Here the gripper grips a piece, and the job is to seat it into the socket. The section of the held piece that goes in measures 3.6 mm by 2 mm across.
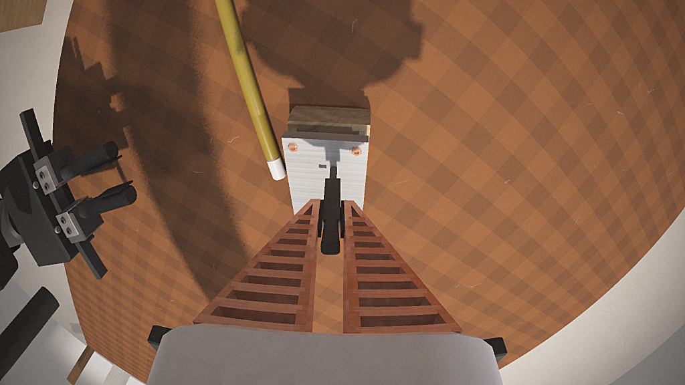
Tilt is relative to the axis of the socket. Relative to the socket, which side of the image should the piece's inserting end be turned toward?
Right
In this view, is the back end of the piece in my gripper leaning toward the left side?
No
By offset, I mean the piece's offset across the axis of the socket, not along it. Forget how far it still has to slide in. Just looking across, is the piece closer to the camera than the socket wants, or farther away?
closer
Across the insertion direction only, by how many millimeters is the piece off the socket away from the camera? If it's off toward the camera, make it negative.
-1 mm
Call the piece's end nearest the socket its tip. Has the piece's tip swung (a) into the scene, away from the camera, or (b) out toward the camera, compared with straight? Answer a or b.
a
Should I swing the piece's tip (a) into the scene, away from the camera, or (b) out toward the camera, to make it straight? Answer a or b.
b
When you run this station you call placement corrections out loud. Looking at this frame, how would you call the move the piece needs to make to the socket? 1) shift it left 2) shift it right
1
